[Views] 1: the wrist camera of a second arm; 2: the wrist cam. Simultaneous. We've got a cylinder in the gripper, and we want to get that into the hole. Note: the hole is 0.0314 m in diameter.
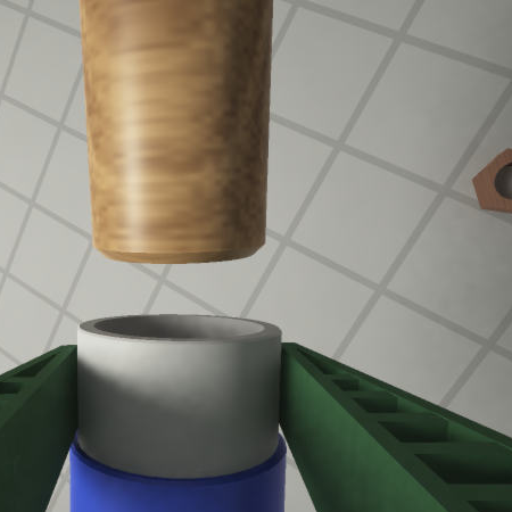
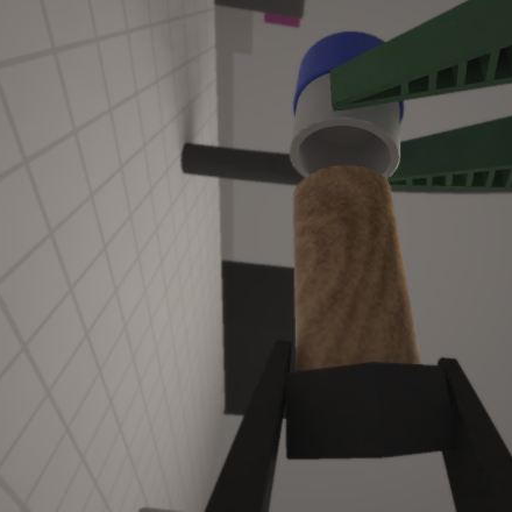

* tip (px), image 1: [178, 253]
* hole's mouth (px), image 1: [178, 324]
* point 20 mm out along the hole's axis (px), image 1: [179, 216]
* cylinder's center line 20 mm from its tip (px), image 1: [177, 138]
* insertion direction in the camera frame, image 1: [-0.01, 1.00, 0.09]
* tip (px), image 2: [341, 191]
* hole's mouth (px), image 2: [343, 159]
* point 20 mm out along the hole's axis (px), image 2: [339, 209]
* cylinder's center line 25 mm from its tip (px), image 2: [347, 262]
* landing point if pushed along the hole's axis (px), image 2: [343, 159]
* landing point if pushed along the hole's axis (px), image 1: [177, 324]
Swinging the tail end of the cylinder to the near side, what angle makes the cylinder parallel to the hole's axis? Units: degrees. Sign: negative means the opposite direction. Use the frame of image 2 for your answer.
-1
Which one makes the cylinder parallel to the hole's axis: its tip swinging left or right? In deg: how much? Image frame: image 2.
8 deg right
